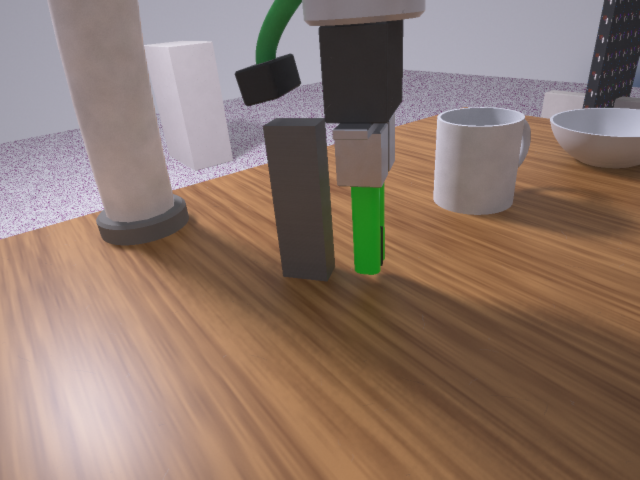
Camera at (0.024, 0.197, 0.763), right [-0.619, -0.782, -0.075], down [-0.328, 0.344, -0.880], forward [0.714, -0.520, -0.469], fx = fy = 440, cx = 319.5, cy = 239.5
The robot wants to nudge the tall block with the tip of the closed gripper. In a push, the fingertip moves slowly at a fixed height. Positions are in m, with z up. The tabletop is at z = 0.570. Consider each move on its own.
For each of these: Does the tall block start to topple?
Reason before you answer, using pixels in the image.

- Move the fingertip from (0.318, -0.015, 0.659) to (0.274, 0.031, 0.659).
Center of mass: (302, 203)
Path: (310, 147) to (296, 173)
The push is 0.089 m up, and the edge of the base is 0.012 m past the center of mass.
Tipping takes table friction over about 0.1, and most tables have more.
Answer: Yes.

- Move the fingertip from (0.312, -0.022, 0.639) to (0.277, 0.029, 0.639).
Center of mass: (302, 203)
Path: (323, 169) to (298, 197)
The push is 0.069 m up, and the edge of the base is 0.011 m past the center of mass.
Tipping takes table friction over about 0.2, and most tables have more.
Answer: Yes.
